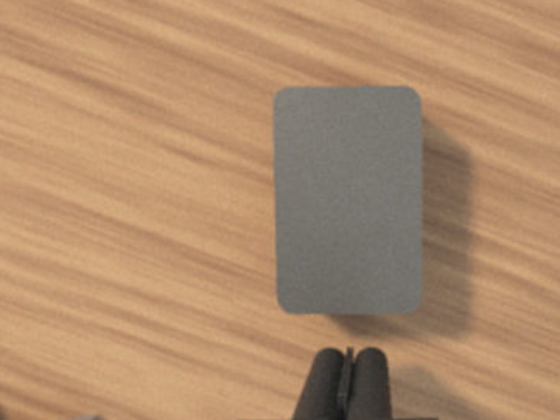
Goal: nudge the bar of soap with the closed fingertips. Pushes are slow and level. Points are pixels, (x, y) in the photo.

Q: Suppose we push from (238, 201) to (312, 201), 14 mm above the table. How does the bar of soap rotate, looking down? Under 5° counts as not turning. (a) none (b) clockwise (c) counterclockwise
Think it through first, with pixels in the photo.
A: In the photo, it goes mostly right.
The center of mass is at (350, 201).
The push's line passes through the center of mass.
Pushing right, through the center of mass, slides it with almost no turn.
Answer: a
